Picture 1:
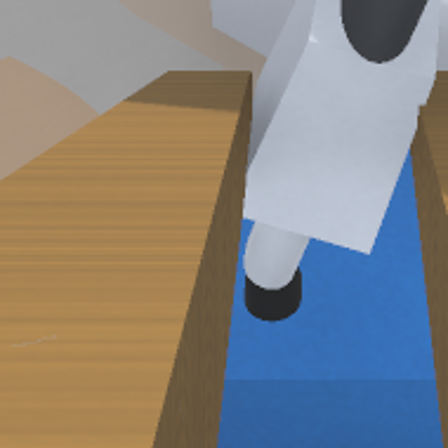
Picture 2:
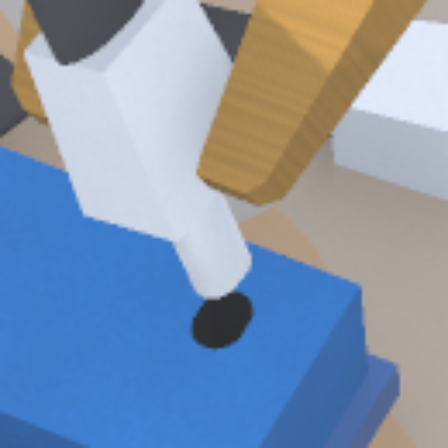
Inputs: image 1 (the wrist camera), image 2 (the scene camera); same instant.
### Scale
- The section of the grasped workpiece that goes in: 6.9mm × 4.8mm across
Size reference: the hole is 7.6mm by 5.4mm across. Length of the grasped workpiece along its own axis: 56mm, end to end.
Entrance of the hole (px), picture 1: (273, 287)
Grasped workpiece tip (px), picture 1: (269, 258)
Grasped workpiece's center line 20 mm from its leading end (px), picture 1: (331, 114)
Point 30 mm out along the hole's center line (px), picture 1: (265, 57)
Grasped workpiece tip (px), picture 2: (223, 275)
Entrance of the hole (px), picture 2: (222, 319)
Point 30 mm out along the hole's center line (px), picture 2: (191, 119)
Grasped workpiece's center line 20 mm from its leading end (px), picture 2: (154, 123)
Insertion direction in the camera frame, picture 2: [0.04, 0.43, 0.90]
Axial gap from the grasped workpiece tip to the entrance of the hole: 6 mm
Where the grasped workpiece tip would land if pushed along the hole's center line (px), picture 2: (229, 311)
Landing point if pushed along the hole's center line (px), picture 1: (271, 298)
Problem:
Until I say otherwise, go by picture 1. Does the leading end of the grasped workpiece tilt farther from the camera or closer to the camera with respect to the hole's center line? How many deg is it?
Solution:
2° farther
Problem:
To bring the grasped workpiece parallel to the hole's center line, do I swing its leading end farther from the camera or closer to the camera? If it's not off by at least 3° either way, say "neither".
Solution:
neither
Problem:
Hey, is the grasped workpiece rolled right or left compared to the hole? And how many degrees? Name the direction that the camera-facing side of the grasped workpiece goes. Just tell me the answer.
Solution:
7° left
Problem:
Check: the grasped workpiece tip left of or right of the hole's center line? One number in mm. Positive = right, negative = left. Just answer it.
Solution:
0
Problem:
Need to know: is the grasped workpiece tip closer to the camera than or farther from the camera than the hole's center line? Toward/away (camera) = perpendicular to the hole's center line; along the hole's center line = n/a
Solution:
Closer
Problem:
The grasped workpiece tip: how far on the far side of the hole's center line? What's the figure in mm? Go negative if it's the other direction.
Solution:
-1
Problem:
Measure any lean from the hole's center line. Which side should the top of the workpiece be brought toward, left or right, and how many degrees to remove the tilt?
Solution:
Left, 16°
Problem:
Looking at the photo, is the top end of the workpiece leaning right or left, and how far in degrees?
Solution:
Right, 16°
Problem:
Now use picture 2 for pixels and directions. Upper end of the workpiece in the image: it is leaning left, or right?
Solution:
left
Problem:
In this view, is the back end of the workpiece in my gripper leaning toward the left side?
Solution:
Yes
